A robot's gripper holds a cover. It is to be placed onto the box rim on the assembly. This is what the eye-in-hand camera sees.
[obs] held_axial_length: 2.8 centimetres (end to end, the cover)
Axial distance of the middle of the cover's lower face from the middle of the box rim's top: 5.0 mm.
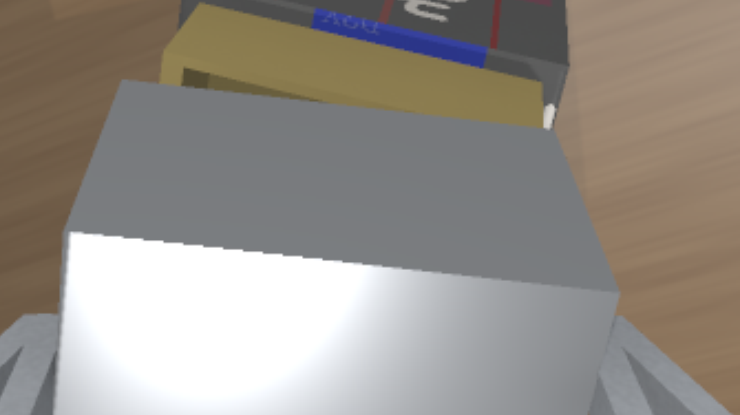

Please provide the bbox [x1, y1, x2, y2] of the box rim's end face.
[143, 51, 543, 312]

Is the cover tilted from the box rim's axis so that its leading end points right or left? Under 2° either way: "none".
left

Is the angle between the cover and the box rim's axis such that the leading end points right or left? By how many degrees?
left, 11°

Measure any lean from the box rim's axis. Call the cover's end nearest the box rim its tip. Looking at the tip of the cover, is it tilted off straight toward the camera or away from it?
Away

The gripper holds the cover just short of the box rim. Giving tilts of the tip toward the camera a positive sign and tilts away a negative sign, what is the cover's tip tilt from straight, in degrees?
-3°

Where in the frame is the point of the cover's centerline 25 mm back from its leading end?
[324, 366]

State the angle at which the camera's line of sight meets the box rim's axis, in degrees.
35°

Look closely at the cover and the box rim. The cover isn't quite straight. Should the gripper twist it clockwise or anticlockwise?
clockwise

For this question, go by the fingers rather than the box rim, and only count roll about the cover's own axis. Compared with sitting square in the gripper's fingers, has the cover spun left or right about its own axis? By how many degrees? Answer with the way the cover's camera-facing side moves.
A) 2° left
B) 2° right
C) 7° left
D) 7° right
D

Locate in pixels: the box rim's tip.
[331, 183]

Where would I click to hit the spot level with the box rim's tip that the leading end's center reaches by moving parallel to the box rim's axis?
[331, 183]

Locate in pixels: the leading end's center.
[323, 207]
